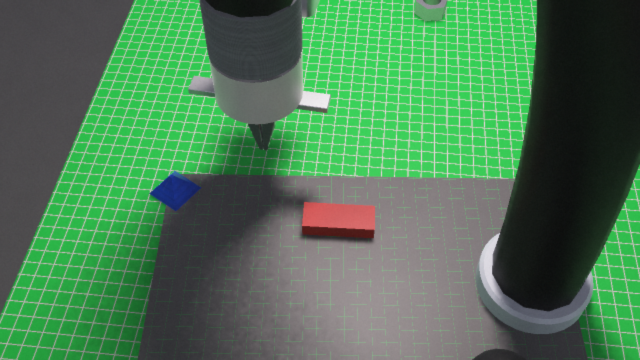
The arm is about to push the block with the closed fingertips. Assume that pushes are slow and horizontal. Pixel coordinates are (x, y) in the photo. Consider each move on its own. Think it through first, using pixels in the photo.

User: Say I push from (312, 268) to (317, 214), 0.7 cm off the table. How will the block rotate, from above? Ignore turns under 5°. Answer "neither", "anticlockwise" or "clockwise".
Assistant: Center of mass: (338, 220)
Looking along the push, its line passes 1.9 cm left of the center of mass.
Pushing on the left turns it clockwise.
Answer: clockwise

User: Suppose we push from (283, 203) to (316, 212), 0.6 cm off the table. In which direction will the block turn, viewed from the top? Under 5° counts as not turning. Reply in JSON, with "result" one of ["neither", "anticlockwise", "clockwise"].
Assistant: Center of mass: (338, 220)
Looking along the push, its line passes 0.1 cm left of the center of mass.
That leaves almost no lever to turn it.
Answer: {"result": "neither"}
